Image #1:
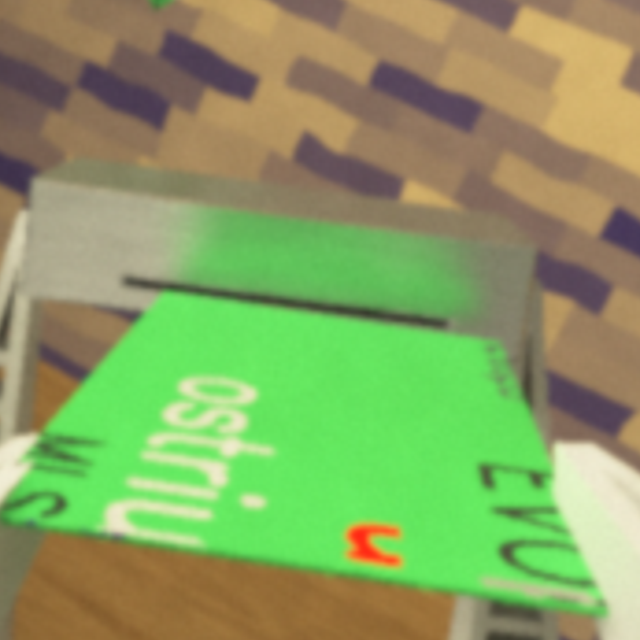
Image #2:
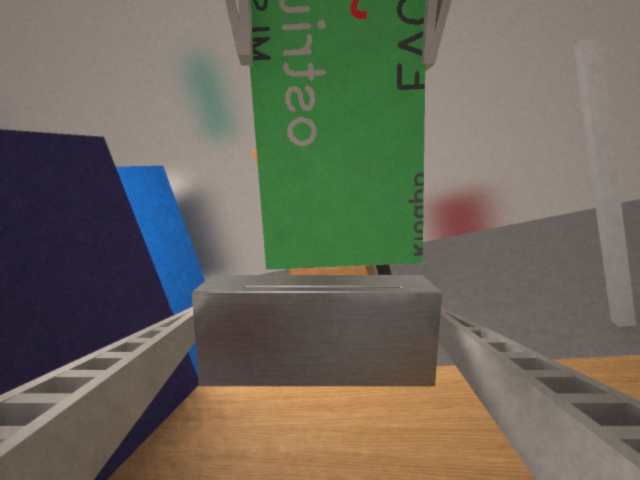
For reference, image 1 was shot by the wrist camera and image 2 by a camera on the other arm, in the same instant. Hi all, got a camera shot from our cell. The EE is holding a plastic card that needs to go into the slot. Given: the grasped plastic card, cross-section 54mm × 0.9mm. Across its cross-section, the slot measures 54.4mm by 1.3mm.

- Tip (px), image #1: (331, 319)
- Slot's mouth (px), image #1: (286, 303)
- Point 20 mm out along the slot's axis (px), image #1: (282, 335)
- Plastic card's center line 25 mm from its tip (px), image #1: (324, 362)
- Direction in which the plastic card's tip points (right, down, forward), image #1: [0.04, -0.15, 0.99]
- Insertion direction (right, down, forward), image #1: [-0.01, -0.16, 0.99]
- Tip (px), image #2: (344, 266)
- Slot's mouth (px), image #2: (322, 286)
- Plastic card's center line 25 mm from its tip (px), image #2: (341, 193)
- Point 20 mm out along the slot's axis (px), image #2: (322, 230)
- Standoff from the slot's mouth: 7 mm
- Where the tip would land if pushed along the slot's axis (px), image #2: (343, 286)
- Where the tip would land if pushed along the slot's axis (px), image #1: (330, 308)
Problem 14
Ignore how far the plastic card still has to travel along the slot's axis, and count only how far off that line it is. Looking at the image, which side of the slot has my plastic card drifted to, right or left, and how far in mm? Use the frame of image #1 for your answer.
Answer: Right, 7 mm
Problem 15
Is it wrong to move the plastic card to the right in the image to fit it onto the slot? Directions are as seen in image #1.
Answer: Yes
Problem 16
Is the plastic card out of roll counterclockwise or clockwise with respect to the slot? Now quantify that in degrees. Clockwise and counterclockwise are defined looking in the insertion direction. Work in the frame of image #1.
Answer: Clockwise, 0.4°
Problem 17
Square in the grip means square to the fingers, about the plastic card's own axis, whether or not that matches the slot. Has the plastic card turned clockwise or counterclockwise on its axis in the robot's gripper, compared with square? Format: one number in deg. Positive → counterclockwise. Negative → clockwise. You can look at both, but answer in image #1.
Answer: -7.2
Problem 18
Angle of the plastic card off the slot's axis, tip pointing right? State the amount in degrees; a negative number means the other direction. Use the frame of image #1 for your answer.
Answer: 2.6
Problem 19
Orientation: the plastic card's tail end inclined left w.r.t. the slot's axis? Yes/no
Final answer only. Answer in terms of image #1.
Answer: Yes
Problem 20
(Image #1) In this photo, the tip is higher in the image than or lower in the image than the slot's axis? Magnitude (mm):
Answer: Lower, 1 mm
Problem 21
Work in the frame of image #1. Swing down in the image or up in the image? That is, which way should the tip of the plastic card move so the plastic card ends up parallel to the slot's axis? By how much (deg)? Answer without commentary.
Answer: Up, 0.4°
